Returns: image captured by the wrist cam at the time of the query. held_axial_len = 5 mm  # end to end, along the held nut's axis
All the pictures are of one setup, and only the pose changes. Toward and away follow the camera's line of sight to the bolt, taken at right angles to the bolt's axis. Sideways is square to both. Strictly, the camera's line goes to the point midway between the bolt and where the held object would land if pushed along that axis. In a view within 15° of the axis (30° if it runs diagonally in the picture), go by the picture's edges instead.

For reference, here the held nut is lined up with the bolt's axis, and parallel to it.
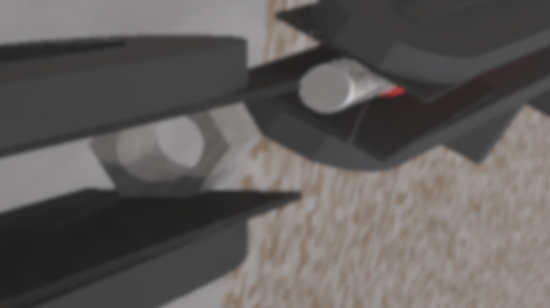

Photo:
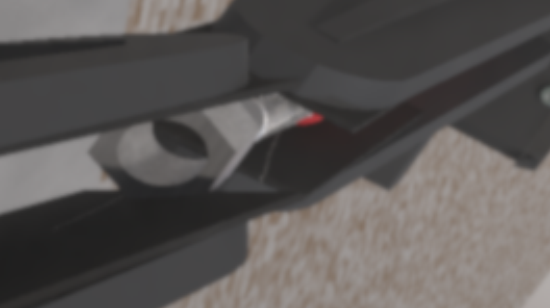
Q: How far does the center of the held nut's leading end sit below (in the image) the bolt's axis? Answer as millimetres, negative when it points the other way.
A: -0.7
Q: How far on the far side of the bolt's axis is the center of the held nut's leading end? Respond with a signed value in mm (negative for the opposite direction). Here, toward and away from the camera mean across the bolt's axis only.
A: -1.5
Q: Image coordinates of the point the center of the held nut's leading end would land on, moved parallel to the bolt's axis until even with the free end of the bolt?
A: [245, 108]

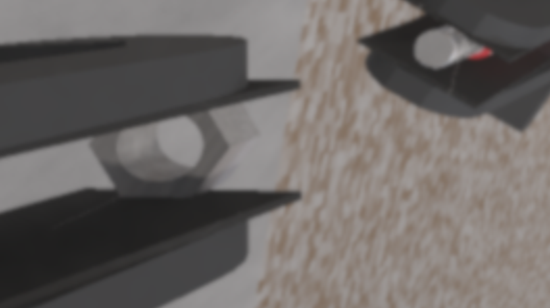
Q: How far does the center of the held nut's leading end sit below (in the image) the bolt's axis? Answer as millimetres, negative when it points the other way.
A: 0.3
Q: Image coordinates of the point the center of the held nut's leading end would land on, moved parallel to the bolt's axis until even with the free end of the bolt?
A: [435, 51]

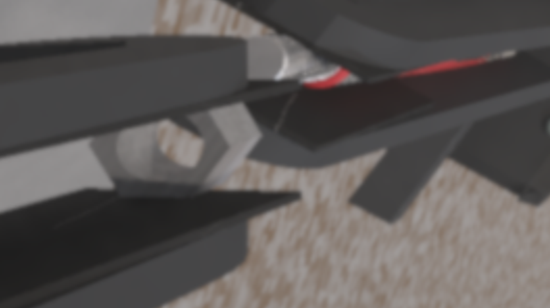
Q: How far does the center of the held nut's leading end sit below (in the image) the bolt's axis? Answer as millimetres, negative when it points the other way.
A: 6.6
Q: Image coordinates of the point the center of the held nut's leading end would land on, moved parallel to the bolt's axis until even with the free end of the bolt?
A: [256, 121]

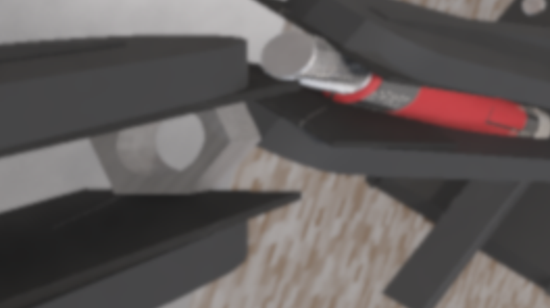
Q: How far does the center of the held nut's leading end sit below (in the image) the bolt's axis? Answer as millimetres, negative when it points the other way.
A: 10.4
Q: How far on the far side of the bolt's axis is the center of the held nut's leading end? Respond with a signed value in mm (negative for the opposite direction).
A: -6.3
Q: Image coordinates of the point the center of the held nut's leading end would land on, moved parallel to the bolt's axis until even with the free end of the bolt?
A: [303, 150]

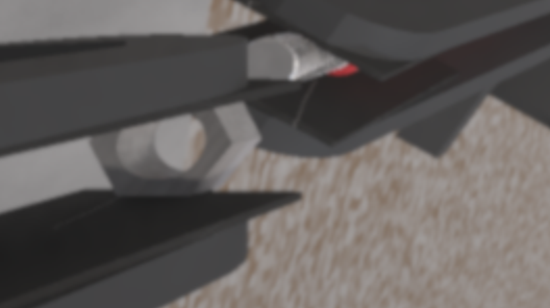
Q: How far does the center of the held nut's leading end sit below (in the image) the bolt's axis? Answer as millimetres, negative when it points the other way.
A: 4.9
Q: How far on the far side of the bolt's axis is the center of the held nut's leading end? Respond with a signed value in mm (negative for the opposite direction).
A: 1.7
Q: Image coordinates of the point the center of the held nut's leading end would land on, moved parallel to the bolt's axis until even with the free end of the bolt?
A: [266, 110]

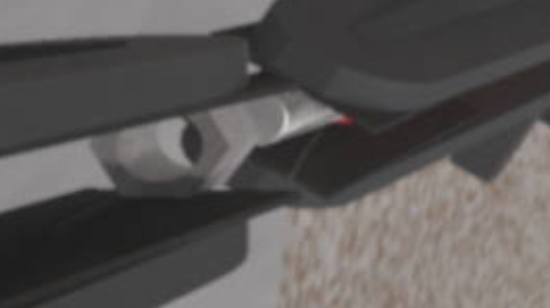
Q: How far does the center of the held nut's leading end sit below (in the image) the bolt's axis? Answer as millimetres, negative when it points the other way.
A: -0.5
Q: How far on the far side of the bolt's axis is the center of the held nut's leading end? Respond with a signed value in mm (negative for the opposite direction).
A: -1.7
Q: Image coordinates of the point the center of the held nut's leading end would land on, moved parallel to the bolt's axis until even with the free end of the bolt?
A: [272, 110]

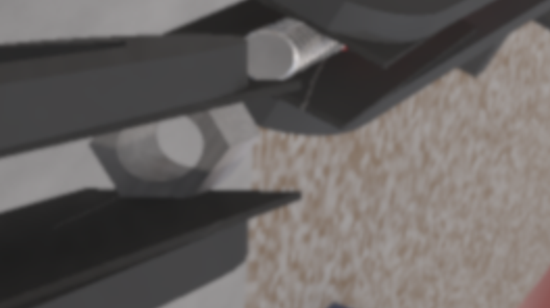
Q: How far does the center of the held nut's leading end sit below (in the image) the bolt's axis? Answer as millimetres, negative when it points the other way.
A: 3.8
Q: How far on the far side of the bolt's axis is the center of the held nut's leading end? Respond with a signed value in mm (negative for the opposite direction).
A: 2.1
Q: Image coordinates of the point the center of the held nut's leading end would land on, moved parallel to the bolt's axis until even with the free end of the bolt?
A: [270, 94]
